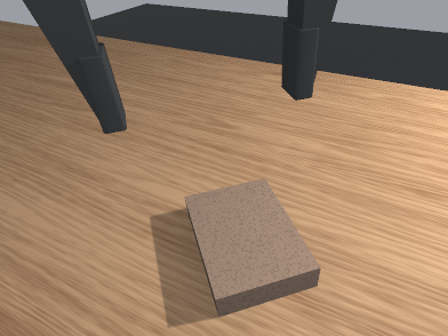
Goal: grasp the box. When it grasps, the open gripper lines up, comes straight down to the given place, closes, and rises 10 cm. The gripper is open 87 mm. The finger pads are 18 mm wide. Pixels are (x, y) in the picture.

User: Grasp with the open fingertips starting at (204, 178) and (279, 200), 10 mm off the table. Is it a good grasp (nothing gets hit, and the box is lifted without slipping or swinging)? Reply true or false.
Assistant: false
